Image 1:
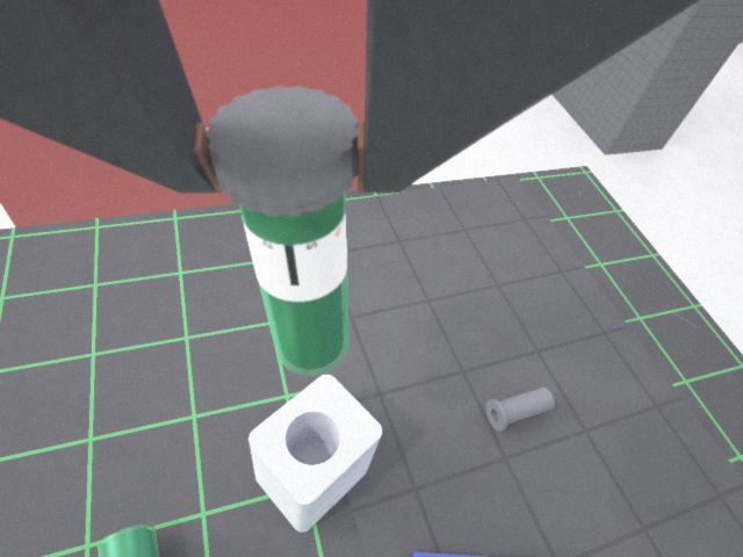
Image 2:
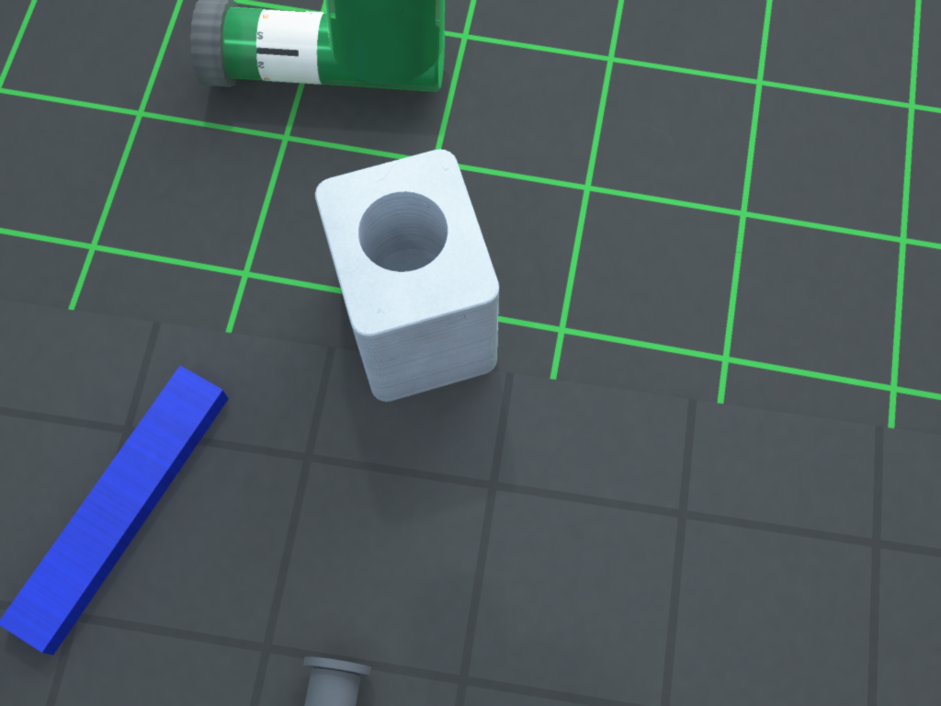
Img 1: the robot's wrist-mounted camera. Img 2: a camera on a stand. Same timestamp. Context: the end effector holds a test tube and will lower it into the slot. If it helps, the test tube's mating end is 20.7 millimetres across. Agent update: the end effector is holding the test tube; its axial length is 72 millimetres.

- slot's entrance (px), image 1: x=312, y=437
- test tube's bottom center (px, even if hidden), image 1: x=312, y=344
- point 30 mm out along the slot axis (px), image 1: x=316, y=406
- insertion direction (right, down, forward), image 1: [-0.13, 0.61, 0.78]
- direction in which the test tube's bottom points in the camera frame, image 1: [-0.02, 0.62, 0.78]
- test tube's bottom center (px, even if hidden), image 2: x=386, y=42
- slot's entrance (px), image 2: x=403, y=231
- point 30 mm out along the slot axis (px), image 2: x=393, y=167
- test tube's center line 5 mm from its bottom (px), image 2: x=386, y=23
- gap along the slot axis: 71 mm
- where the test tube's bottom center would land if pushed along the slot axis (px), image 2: x=411, y=223
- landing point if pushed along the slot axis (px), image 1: x=306, y=434
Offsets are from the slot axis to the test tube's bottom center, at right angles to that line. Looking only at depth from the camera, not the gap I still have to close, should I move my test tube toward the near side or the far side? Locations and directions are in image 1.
Toward the near side.
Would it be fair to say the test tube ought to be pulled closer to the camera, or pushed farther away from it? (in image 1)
pulled
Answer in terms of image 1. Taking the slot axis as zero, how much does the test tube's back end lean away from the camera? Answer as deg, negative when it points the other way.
0.4
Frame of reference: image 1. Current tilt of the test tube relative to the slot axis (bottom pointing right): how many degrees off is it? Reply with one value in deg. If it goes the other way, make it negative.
6.2
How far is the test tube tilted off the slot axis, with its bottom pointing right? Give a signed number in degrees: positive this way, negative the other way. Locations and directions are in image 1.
6.2
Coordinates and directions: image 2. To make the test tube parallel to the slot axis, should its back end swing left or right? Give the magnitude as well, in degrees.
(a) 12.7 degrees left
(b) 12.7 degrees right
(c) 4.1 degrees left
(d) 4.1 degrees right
c
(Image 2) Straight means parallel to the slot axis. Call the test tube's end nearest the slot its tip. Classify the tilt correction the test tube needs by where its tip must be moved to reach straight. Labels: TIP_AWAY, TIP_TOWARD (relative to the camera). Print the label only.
TIP_AWAY
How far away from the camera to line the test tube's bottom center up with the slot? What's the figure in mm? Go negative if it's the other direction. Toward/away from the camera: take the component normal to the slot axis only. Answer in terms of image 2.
-2
